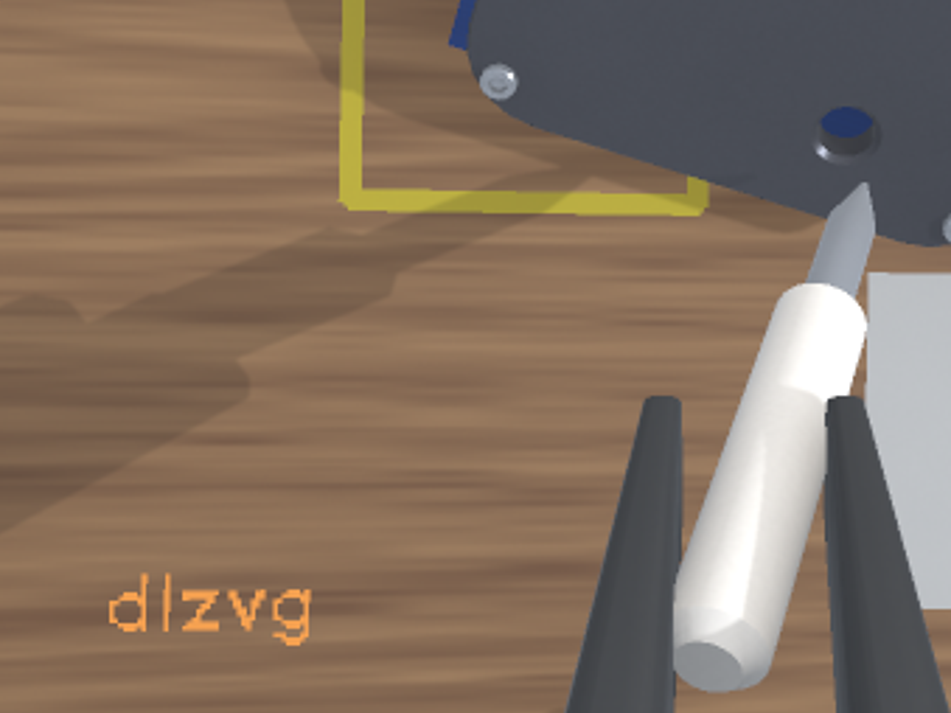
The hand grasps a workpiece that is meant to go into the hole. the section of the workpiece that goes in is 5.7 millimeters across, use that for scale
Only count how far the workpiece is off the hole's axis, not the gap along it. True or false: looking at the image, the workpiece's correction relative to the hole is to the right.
False
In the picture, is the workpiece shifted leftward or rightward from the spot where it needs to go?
It's shifted rightward.
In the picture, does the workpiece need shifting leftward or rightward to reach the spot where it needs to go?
It needs shifting leftward.
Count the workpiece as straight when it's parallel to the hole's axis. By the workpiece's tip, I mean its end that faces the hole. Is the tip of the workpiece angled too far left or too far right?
Too far right
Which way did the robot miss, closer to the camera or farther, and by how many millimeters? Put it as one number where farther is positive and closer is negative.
+2.2 mm
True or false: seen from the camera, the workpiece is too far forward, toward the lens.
False
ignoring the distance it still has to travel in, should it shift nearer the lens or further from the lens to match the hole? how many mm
nearer the lens, 2.2 mm
